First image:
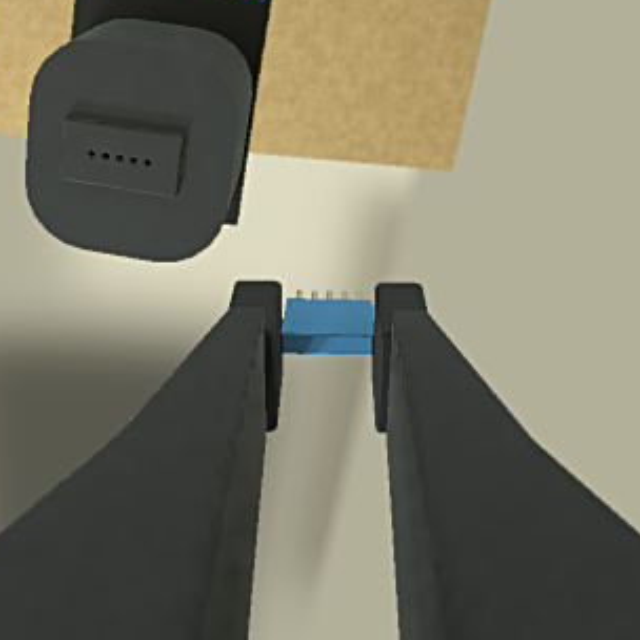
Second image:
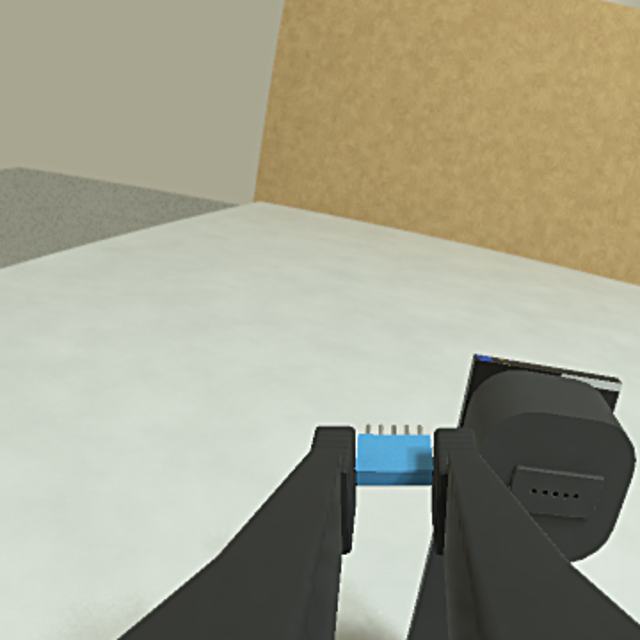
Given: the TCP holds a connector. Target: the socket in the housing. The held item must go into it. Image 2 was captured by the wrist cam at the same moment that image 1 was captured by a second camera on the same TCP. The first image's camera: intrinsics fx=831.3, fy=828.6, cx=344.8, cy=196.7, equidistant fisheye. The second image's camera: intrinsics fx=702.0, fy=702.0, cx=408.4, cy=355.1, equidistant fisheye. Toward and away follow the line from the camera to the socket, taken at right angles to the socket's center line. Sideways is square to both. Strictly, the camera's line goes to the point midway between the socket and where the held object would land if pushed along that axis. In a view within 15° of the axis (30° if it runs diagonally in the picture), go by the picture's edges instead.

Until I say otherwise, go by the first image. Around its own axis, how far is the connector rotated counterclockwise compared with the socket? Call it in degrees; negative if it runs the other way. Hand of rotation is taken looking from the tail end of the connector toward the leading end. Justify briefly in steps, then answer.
Across its leading end, its midline runs from (296, 292) to (362, 293)
Matched to the socket, that would run from (297, 287) to (362, 298)
So it's rolled about 9° counterclockwise
So: +9
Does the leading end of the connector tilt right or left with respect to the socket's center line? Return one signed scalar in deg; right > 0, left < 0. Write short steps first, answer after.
Leading end at (329, 293)
10 mm back along its center line: (328, 318)
If it were straight, that would be at (329, 321)
The difference has a component of 1.7 px left
At about 6.25 px/mm, that's 1.7 / 6.25 = 0.3 mm
Its tail end leans asin(0.3 / 10) = 2° that way, so its leading end points right
So: +2
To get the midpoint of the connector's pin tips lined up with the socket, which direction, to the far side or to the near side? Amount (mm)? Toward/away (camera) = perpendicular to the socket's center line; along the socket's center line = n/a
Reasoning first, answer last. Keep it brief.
The first image: leading end at (329, 293), socket at (119, 158)
The second image: leading end at (393, 426), socket at (555, 494)
Let g be the gap along the axis, d the offset away from the first image's camera, and s the offset to the right in the first image
s ≈ 41.4 mm
In the first image it looks -4.3 mm out along the axis: 0.39 g + 0.86 d - 0.34 s = -4.3
In the second image it looks -23.6 mm out along the axis: 0.56 g - 0.61 d - 0.57 s = -23.6
Solving: g = 8.3 mm, d = 7.6 mm
So: 7.6 mm to the near side
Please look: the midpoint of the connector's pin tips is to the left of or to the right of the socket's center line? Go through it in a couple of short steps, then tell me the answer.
Leading end at (329, 293), socket at (119, 158)
Gap along the axis ≈ 8.1 mm
Pushed straight in, it lands at (330, 272)
Its miss has a component of 237.4 px right
Scale that way ≈ 5.73 px/mm
Offset = 237.4 / 5.73 = 41.4 mm
So: Right
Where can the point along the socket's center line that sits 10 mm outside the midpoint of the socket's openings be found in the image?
(104, 177)
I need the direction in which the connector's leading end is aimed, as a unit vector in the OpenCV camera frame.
[0.00, -0.30, 0.95]
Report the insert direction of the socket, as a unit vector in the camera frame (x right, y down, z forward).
[-0.01, -0.34, 0.94]
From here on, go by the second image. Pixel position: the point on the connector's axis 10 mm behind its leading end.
(394, 452)
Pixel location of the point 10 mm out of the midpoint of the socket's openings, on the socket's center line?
(564, 518)
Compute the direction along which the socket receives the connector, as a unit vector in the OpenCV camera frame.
[-0.01, -0.34, 0.94]
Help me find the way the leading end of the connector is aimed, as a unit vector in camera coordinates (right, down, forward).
[-0.02, -0.39, 0.92]
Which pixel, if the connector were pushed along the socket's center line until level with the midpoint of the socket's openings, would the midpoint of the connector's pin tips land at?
(394, 409)
